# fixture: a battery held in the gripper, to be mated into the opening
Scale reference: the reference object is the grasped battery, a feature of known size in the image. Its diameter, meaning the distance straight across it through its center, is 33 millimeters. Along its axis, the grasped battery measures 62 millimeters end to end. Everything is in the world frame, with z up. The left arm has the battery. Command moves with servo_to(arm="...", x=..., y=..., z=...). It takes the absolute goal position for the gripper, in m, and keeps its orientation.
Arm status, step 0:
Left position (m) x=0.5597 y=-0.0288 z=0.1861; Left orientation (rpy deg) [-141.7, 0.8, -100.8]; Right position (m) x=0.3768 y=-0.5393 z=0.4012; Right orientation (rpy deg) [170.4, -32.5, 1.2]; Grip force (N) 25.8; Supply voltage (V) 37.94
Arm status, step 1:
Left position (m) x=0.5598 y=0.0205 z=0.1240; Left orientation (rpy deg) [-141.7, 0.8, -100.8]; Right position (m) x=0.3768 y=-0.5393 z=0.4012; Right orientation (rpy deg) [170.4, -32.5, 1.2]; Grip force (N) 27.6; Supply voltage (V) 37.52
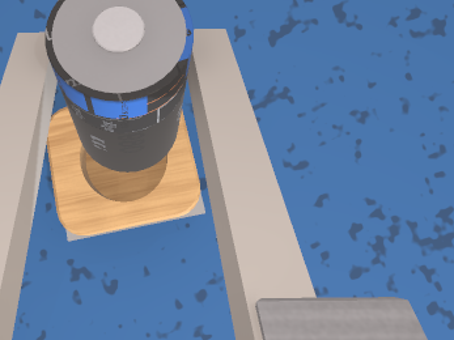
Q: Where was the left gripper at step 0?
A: x=0.5597 y=-0.0288 z=0.1861
